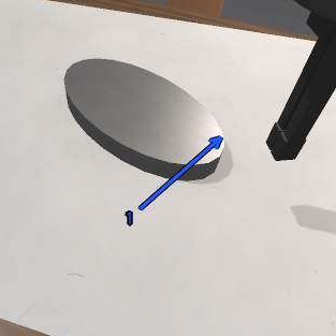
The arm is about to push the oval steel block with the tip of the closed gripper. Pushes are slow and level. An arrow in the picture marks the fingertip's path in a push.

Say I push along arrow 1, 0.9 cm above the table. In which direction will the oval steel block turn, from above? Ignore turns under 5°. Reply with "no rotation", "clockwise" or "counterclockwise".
counterclockwise
